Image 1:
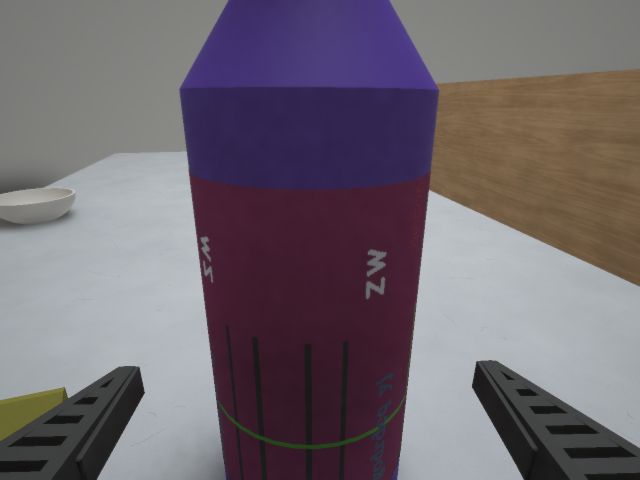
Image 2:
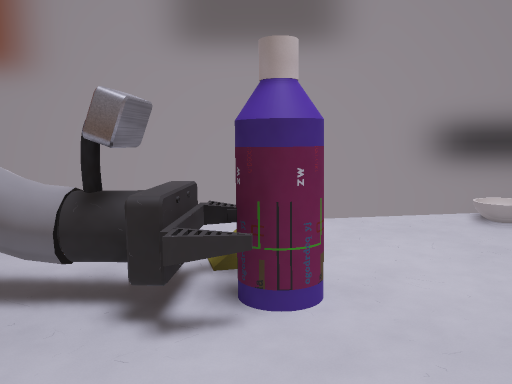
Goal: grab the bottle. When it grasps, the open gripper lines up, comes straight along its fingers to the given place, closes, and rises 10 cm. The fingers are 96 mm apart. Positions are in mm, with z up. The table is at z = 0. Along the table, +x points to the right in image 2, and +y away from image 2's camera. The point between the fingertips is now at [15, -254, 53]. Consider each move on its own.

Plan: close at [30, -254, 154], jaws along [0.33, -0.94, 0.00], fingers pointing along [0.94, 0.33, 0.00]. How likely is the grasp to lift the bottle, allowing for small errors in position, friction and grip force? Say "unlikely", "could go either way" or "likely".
likely

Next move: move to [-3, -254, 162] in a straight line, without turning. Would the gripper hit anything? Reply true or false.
false
